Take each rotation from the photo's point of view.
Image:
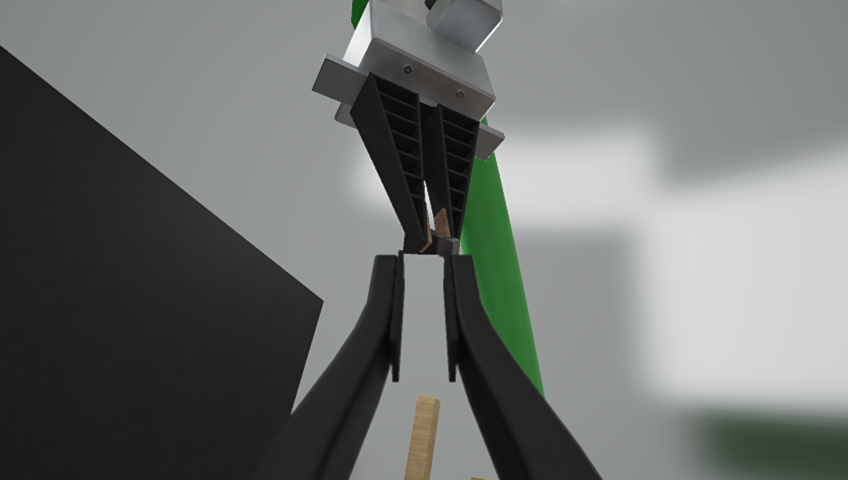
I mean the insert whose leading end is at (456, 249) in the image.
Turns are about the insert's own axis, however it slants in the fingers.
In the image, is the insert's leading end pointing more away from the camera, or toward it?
Toward
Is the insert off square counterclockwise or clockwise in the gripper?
Counterclockwise
